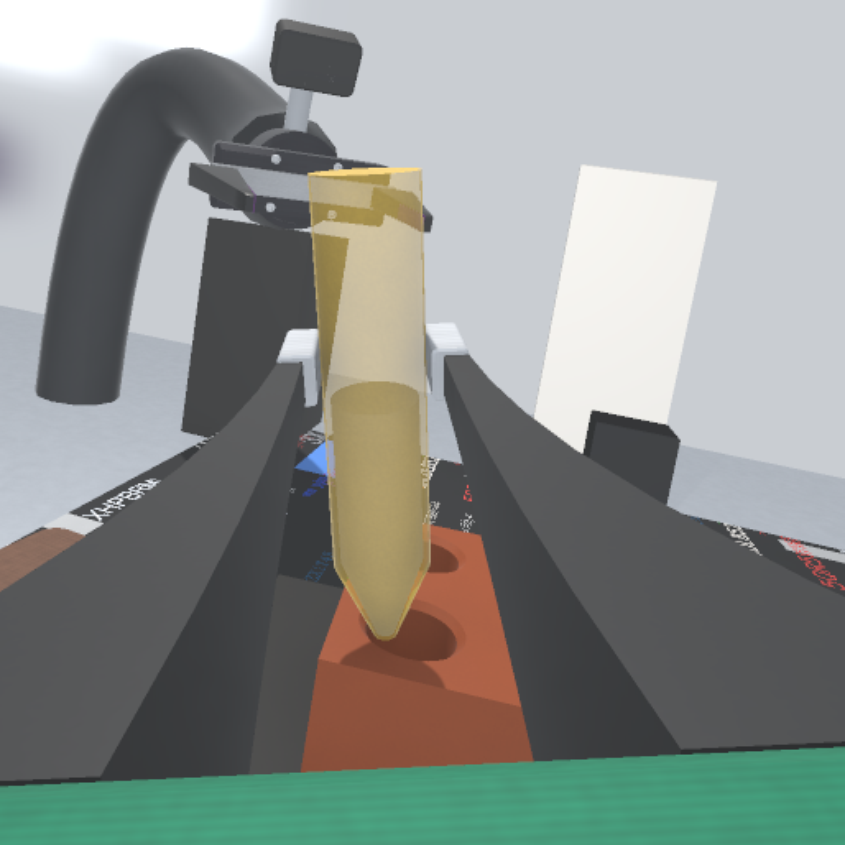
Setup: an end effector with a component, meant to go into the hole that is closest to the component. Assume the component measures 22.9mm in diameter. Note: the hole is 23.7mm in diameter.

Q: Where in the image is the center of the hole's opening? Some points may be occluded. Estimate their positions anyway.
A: [412, 626]

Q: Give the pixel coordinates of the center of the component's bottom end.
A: [385, 631]

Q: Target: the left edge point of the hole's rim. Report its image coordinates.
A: [367, 616]

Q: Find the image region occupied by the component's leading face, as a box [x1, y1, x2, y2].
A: [373, 623, 397, 640]

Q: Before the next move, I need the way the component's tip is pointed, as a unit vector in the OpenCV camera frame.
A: [0.04, 0.96, 0.26]

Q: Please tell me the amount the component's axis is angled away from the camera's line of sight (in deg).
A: 50

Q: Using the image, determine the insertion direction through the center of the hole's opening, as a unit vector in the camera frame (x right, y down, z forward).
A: [-0.15, 0.98, 0.11]

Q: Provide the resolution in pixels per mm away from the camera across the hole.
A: 2.2

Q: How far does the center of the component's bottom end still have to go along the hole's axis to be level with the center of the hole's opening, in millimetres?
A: 2.4 mm

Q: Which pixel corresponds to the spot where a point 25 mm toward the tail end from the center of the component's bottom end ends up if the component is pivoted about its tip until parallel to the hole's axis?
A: [401, 534]

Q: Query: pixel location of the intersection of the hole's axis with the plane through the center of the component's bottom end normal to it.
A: [413, 617]

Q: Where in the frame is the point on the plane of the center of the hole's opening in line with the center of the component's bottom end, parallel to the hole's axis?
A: [383, 641]

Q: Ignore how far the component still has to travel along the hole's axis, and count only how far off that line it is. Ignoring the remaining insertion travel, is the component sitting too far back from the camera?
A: No.

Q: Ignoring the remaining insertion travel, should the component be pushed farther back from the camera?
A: Yes.

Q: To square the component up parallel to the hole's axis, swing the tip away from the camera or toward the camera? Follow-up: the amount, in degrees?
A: 10° toward

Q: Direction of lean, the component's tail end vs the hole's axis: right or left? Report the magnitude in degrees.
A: 10° left

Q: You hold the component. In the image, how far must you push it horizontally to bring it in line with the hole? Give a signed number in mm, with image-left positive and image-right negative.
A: -6.4 mm
